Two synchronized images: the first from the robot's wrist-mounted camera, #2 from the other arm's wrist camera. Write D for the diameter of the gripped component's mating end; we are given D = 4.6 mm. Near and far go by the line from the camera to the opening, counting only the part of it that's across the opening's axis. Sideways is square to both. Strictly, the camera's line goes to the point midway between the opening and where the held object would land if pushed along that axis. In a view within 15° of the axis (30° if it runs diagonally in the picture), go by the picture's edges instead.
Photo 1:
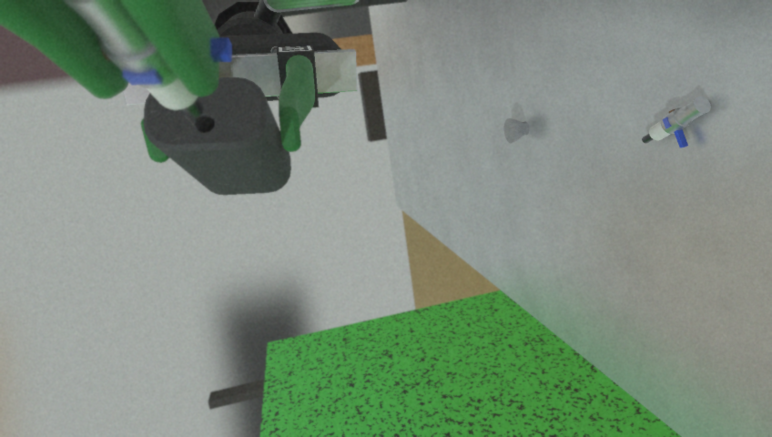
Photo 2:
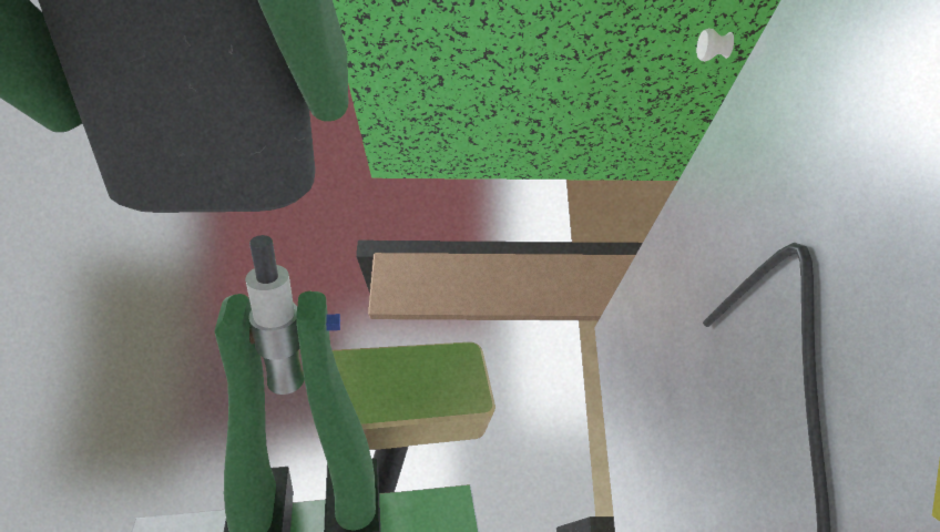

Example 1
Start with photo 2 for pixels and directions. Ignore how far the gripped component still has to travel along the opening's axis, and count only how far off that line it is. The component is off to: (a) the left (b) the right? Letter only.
b

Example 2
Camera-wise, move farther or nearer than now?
Nearer

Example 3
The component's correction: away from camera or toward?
Toward the camera.
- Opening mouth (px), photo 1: (204, 123)
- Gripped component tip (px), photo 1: (193, 109)
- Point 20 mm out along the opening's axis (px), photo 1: (176, 88)
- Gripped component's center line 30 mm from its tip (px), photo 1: (131, 33)
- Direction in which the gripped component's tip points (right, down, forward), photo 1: [-0.06, 0.20, 0.98]
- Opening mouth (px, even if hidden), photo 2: (223, 174)
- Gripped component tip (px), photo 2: (260, 241)
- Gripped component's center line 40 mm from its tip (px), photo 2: (284, 369)
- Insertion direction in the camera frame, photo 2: [0.08, -0.78, -0.61]
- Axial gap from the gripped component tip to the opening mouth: 18.4 mm
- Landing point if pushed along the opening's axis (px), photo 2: (246, 162)
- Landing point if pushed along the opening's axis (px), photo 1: (217, 138)

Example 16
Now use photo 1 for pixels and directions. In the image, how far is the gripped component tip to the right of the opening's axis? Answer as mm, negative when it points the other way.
+3.6
